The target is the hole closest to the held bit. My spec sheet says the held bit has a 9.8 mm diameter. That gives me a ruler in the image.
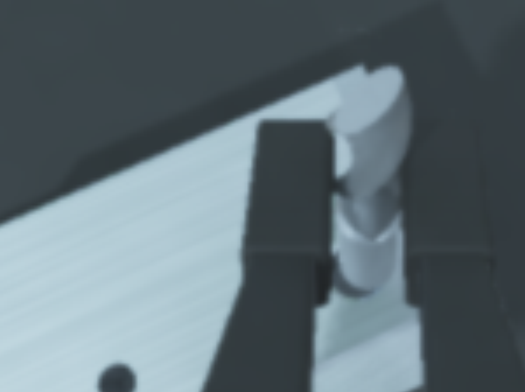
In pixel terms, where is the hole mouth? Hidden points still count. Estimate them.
[356, 270]

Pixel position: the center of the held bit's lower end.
[368, 262]

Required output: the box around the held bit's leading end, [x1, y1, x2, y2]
[346, 240, 390, 285]

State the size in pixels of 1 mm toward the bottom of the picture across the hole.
5.4

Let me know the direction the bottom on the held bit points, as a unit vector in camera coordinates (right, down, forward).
[0.00, 0.43, 0.90]

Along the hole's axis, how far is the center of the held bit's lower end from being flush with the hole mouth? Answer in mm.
Hard to tell from nearly end-on: about 6 to 26 mm. A side view would settle it.

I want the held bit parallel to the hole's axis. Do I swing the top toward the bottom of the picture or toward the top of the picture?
Down

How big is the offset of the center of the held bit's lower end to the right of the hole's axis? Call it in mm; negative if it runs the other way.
2.3

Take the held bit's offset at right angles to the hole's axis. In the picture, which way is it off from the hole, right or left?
right
